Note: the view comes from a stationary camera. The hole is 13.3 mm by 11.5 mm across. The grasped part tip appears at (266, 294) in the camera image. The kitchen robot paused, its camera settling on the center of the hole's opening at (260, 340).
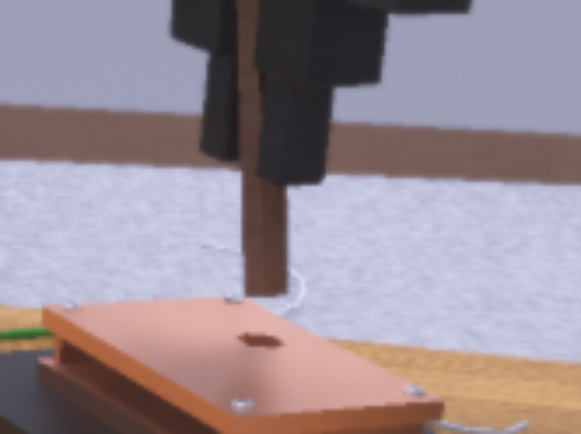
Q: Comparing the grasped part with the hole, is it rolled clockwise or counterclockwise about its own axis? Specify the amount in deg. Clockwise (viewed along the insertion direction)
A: Can't tell exactly from this view: somewhere between 5.0° clockwise and 28.0° counterclockwise. I'd look again from closer, or from another side.
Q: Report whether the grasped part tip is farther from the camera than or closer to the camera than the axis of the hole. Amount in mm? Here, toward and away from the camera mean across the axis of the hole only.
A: Hard to tell from this view: somewhere between 5.0 mm closer and 10.0 mm farther. I'd look again from closer, or from another side.
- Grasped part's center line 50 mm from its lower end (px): (262, 85)
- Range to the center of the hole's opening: 57.7 cm
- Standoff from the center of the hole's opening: 11.5 mm
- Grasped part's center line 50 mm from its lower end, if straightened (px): (295, 89)
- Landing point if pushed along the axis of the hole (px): (260, 338)
